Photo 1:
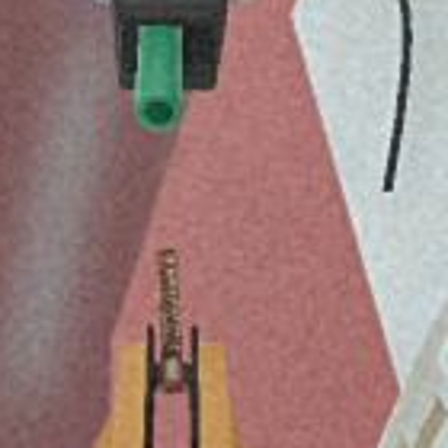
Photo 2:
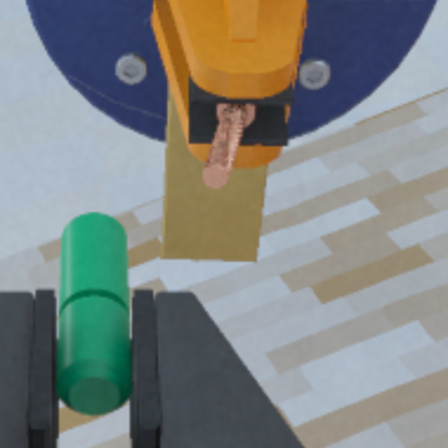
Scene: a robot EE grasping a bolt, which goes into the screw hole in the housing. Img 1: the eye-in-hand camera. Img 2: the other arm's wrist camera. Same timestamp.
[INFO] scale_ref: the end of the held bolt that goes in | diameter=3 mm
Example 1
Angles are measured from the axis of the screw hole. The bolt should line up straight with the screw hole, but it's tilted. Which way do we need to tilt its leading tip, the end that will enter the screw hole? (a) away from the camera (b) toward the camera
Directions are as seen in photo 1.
a
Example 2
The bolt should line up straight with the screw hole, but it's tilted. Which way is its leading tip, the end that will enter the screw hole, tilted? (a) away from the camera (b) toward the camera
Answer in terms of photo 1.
b
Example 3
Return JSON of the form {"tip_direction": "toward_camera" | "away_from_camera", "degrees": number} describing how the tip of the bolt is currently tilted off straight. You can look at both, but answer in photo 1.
{"tip_direction": "toward_camera", "degrees": 13}
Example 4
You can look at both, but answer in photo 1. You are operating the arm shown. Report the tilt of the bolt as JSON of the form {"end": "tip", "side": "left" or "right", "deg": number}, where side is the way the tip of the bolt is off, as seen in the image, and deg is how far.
{"end": "tip", "side": "left", "deg": 3}
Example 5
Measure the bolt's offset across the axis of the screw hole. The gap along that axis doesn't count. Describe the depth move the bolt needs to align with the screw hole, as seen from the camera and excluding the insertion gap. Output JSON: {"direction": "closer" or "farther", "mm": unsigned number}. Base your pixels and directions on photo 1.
{"direction": "closer", "mm": 13}
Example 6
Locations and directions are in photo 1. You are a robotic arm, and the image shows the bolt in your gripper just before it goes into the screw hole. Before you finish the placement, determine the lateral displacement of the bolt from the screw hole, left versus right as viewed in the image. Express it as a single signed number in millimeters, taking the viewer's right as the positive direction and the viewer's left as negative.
+1 mm
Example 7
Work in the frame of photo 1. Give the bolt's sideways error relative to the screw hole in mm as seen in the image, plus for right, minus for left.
+1 mm
